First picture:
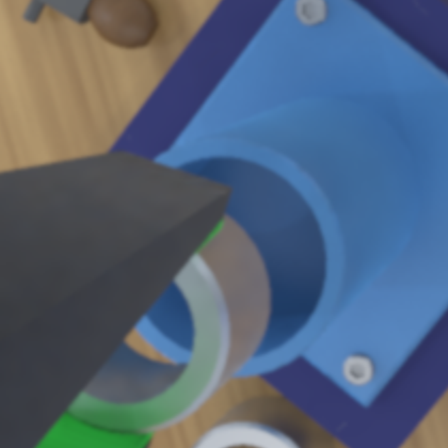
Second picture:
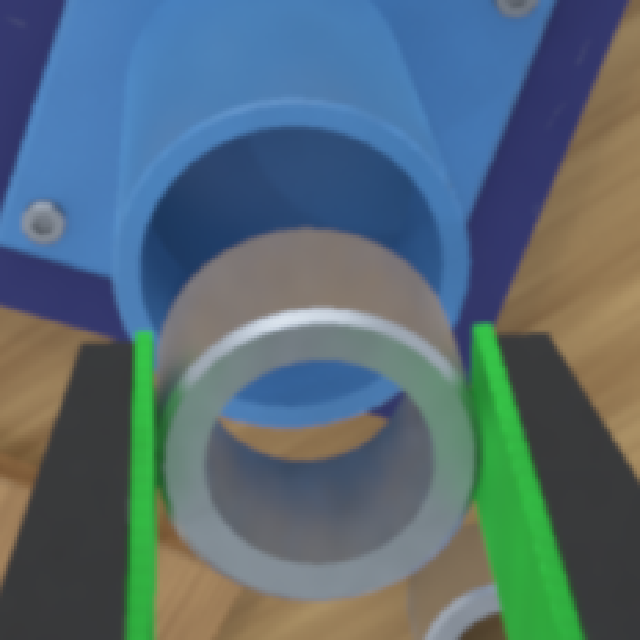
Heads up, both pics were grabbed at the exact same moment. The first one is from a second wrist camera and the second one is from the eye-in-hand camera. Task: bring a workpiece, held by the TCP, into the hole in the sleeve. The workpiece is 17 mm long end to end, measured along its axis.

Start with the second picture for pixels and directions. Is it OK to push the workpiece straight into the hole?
Yes. It's lined up and straight, so slide it straight in.
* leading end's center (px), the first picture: [171, 294]
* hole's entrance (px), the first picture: [225, 259]
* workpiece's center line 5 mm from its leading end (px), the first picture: [157, 304]
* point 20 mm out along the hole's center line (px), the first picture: [174, 293]
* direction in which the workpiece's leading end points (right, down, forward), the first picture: [0.10, -0.11, 0.99]
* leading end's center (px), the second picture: [305, 367]
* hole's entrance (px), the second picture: [291, 270]
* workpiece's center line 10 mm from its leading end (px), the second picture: [313, 423]
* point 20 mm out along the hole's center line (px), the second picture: [304, 362]
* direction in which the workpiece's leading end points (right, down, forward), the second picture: [0.00, -0.33, 0.95]
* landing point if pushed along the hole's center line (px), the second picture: [291, 270]
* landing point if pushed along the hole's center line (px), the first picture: [225, 259]
